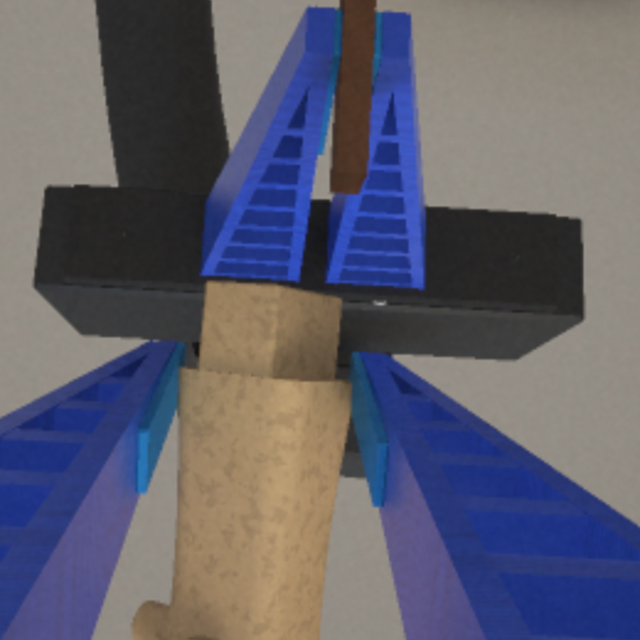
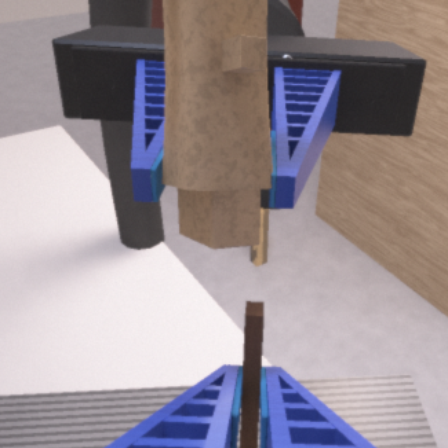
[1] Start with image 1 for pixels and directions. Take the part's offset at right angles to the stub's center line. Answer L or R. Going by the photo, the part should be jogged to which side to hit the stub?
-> R
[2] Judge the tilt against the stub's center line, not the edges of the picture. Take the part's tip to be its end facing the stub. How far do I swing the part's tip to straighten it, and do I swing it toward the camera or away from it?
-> 3°, away from the camera
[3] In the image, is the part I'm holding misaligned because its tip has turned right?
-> Yes
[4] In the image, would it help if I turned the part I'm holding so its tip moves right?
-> No
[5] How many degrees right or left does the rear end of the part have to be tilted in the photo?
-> 2° right.
